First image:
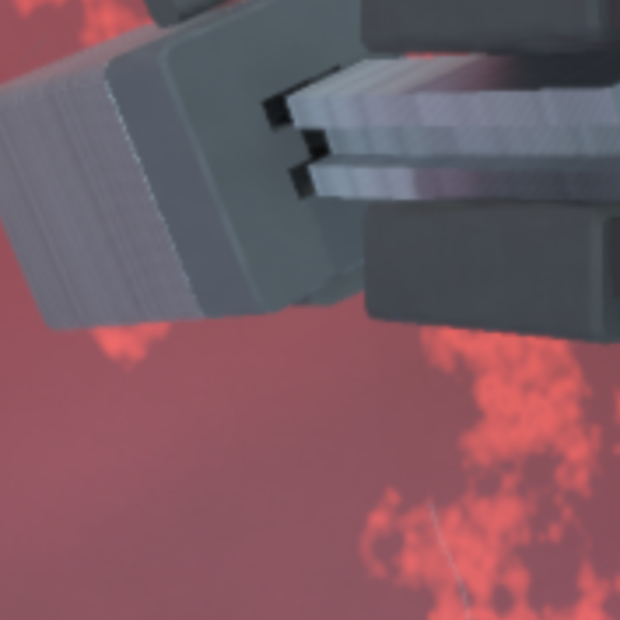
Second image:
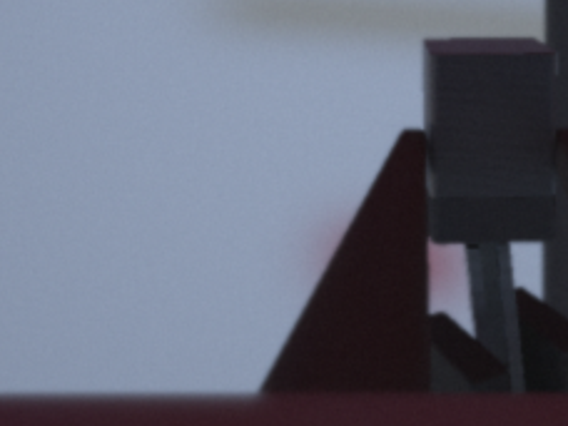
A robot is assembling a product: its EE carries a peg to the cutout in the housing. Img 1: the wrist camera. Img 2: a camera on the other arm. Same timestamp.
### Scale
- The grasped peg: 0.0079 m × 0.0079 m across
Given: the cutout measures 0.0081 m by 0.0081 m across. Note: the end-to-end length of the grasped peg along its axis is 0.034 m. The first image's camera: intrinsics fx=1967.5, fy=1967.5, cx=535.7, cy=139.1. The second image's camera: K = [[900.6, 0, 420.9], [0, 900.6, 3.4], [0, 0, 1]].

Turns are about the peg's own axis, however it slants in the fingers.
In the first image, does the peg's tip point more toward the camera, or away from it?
Away
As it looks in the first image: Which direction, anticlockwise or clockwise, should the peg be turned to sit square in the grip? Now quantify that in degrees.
Clockwise, 21°
